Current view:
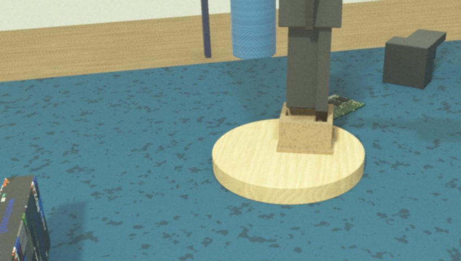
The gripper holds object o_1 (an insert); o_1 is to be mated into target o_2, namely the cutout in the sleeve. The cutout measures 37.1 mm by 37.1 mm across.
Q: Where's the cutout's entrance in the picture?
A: [306, 112]
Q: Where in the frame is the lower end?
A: [306, 106]
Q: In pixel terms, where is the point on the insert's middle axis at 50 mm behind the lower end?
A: [309, 50]
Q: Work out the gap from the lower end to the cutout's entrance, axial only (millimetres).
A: 5.8 mm
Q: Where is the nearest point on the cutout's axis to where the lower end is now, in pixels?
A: [307, 106]
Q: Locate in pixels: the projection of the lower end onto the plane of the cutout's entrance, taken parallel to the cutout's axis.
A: [306, 112]
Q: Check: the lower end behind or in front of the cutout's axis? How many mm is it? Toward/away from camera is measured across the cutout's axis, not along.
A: Unclear from this view: somewhere between 2.0 mm in front and 8.0 mm behind. I'd look again from closer, or from another side.
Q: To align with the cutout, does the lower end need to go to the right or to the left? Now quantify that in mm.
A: Right, 0.2 mm
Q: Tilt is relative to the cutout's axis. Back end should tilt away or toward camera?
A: toward
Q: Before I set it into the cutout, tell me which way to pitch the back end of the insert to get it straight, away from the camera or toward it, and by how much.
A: Toward the camera by 9°
